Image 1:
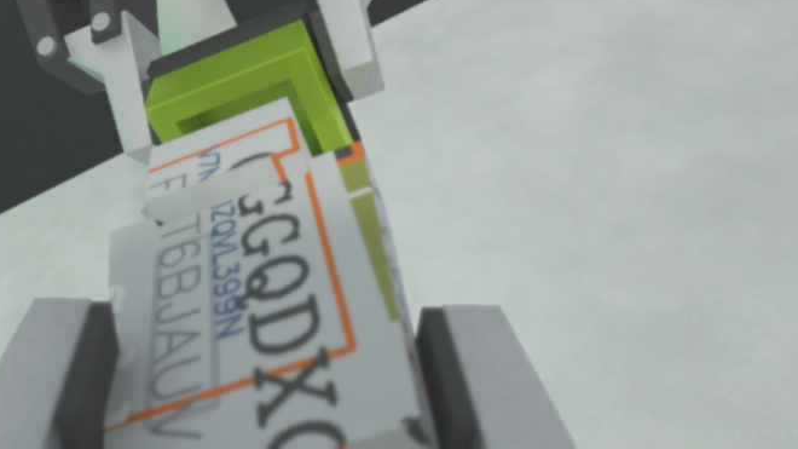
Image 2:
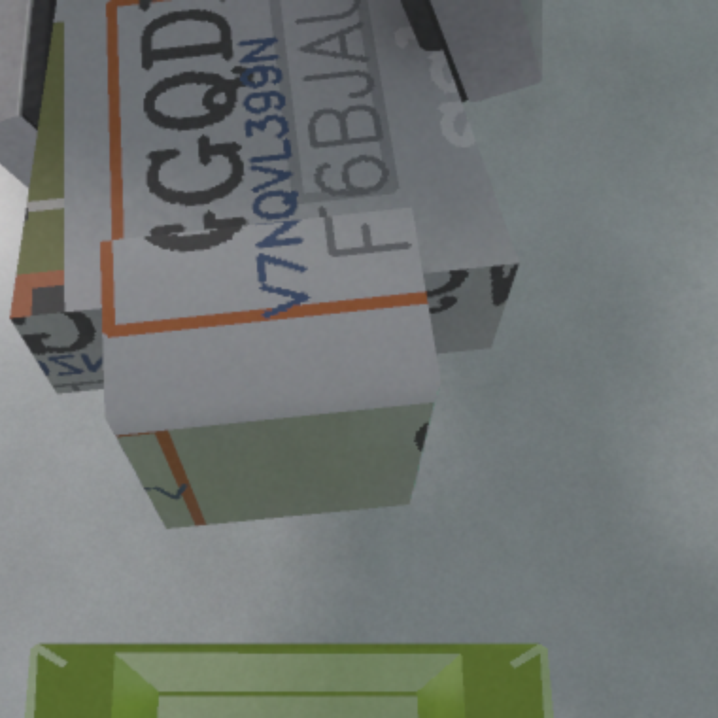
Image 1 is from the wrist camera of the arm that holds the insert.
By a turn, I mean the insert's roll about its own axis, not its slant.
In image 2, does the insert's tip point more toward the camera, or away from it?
toward

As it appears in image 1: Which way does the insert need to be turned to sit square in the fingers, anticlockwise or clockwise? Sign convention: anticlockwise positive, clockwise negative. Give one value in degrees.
-22

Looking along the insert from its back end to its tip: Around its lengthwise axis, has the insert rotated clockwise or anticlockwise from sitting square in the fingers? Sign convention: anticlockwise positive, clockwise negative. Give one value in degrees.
22

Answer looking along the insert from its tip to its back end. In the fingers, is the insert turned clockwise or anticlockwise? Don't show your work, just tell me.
clockwise
